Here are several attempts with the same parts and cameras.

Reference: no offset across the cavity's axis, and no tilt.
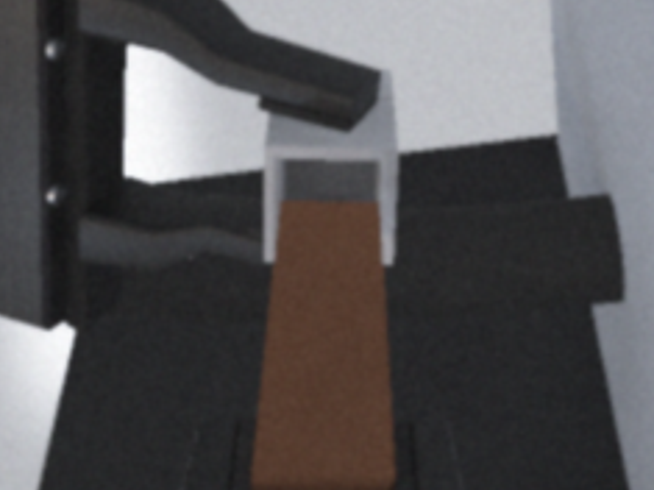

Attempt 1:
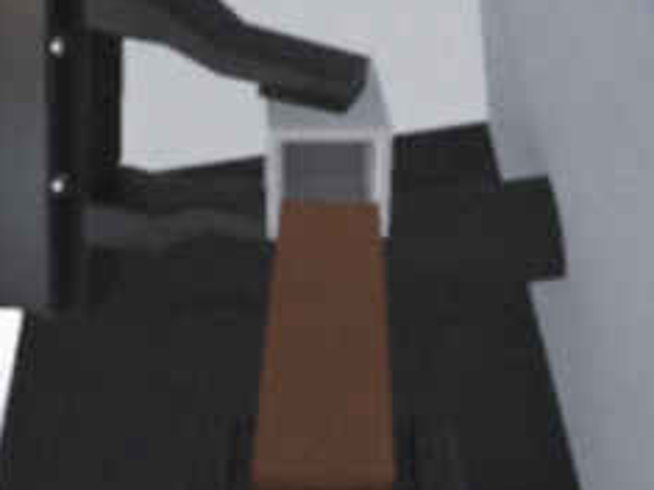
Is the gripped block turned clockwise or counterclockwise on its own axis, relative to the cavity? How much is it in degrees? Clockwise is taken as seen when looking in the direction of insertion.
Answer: 0°

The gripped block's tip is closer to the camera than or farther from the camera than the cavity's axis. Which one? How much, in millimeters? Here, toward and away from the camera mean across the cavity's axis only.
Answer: Closer, 4.7 mm

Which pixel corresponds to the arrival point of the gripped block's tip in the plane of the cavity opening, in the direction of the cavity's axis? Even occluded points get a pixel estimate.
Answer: (319, 165)

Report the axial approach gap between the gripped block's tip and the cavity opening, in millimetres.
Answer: 31.8 mm

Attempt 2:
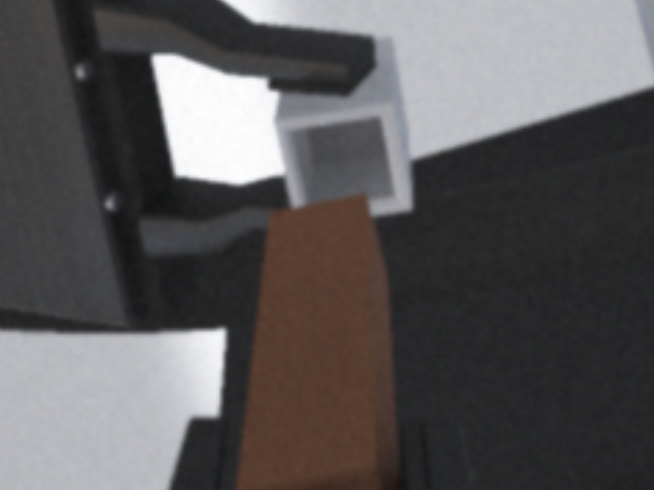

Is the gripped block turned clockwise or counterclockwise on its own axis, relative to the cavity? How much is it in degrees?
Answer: Counterclockwise, 2°

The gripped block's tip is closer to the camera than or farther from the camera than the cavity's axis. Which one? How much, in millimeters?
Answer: Closer, 2.0 mm

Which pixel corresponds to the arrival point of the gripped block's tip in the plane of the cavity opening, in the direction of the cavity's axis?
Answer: (336, 157)

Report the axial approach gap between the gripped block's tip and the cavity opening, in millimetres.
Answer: 36.1 mm

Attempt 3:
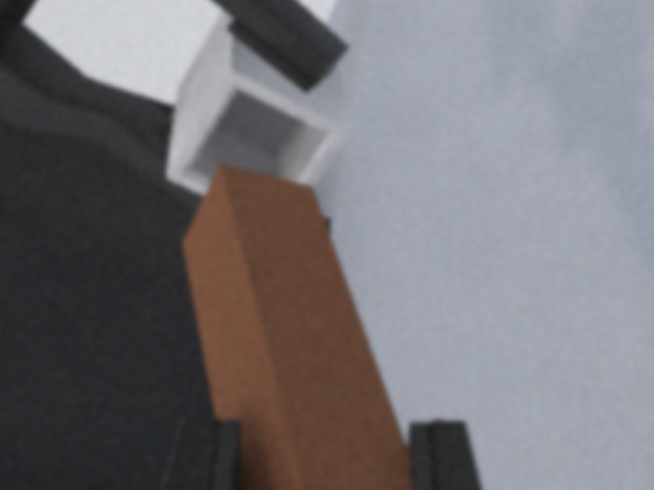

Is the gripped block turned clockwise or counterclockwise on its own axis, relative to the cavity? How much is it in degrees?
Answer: Counterclockwise, 7°

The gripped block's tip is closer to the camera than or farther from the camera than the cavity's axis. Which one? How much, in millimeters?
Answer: Farther, 3.8 mm

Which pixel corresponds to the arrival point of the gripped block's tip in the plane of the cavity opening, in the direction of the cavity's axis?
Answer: (247, 172)

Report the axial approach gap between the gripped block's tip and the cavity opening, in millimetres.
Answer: 14.8 mm

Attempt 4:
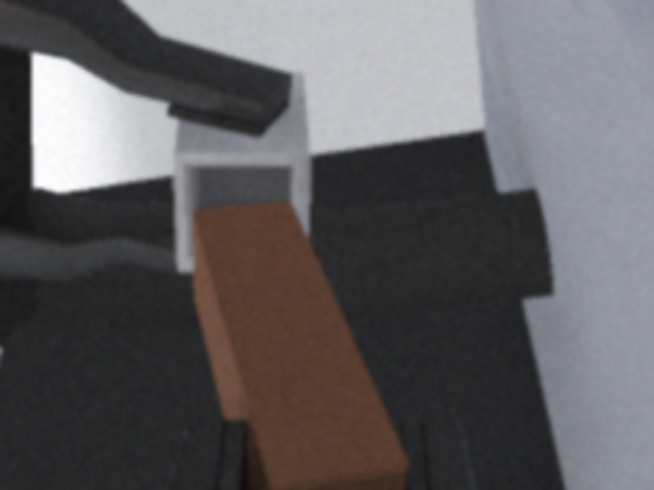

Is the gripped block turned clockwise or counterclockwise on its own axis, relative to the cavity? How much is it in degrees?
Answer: 0°

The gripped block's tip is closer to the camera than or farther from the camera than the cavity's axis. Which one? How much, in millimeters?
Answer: 0.0 mm

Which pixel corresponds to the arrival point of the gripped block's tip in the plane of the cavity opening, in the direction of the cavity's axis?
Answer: (242, 213)

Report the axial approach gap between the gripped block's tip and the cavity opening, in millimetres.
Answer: 12.8 mm

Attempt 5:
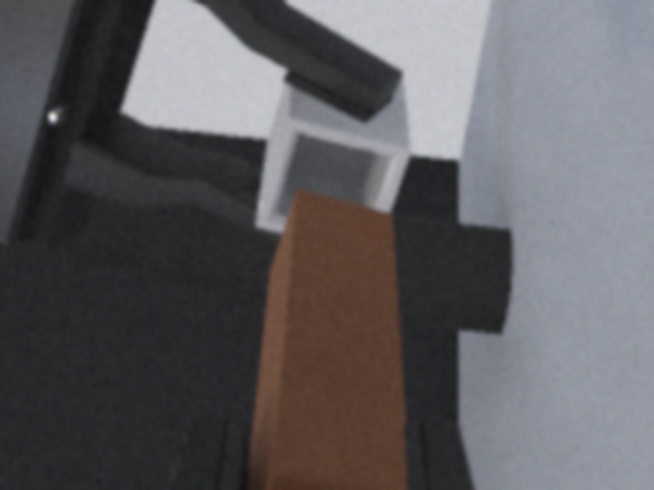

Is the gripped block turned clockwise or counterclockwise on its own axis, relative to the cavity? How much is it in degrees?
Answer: Clockwise, 1°

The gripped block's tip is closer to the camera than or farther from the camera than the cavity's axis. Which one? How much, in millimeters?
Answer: Closer, 1.9 mm

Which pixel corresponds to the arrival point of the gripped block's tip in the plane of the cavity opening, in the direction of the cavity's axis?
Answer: (332, 180)

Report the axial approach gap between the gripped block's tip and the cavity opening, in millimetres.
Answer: 23.8 mm

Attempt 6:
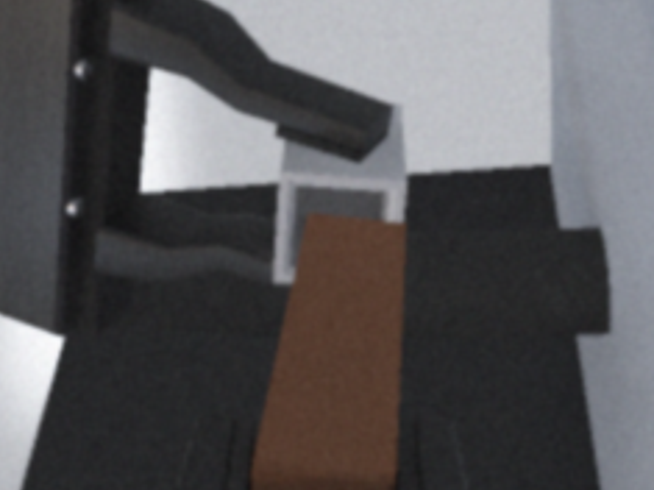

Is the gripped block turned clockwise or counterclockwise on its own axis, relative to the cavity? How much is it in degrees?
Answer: 0°

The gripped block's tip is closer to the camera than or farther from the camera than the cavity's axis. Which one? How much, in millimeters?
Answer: Closer, 6.7 mm

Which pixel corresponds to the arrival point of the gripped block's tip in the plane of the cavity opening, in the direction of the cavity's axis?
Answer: (353, 204)

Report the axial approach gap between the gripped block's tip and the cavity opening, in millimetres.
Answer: 22.3 mm

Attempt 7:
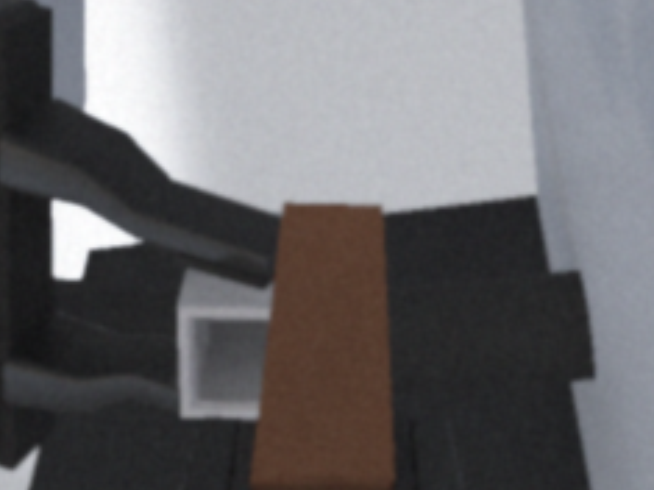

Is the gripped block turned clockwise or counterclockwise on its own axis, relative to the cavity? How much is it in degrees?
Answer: 0°

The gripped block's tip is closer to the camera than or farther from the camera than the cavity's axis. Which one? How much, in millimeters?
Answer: Closer, 28.8 mm

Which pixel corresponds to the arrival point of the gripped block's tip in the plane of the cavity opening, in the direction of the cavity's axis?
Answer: (332, 238)

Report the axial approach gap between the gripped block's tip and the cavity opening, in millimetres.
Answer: 2.4 mm
